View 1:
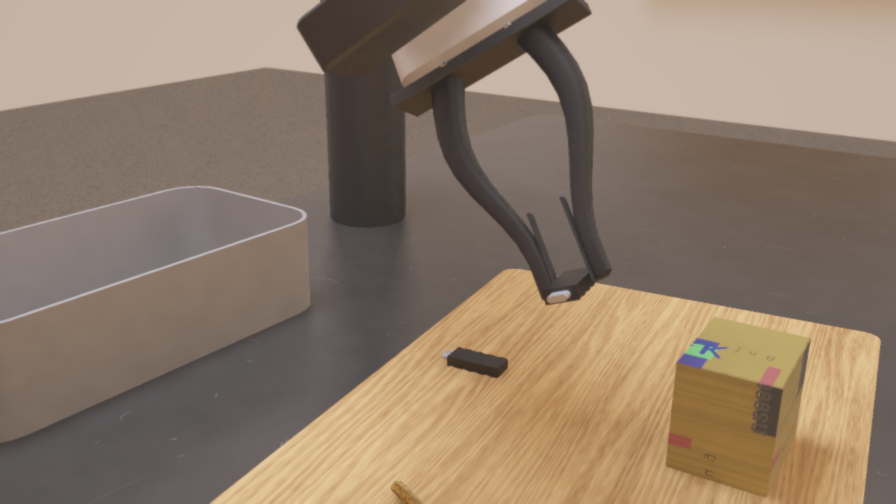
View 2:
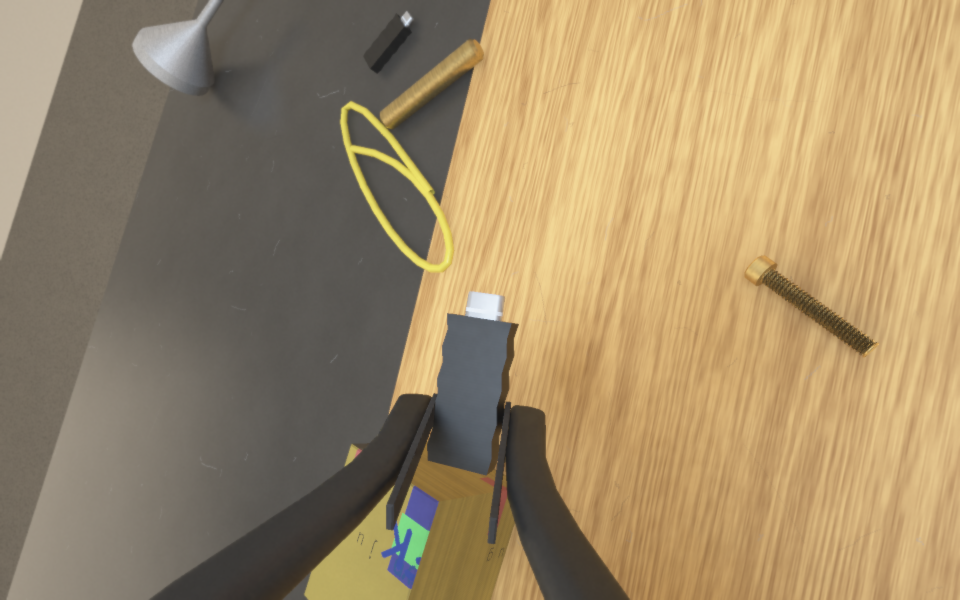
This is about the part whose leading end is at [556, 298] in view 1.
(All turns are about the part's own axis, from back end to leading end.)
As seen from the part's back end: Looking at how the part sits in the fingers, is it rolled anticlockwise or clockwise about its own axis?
Anticlockwise
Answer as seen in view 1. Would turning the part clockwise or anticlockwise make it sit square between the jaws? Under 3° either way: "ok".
Anticlockwise
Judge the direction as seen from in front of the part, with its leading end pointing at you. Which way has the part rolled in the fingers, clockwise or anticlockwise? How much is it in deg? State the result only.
14° clockwise
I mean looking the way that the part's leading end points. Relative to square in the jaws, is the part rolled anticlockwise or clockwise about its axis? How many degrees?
14° anticlockwise
